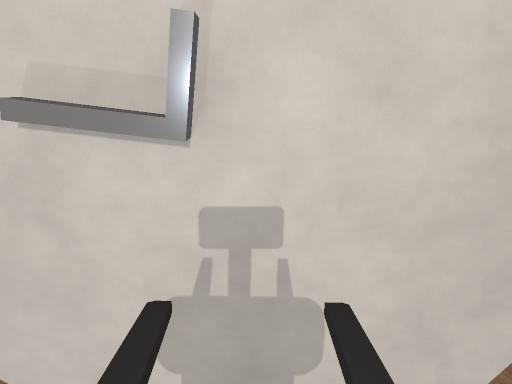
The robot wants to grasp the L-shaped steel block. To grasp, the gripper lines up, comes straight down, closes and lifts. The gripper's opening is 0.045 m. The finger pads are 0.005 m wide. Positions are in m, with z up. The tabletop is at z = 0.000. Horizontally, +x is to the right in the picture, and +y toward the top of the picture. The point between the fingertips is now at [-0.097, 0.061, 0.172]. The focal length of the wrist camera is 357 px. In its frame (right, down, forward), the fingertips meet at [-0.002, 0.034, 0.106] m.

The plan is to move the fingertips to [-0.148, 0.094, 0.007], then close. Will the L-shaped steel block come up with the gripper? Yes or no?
No

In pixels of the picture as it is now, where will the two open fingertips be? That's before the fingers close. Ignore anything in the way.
[147, 131] and [210, 132]
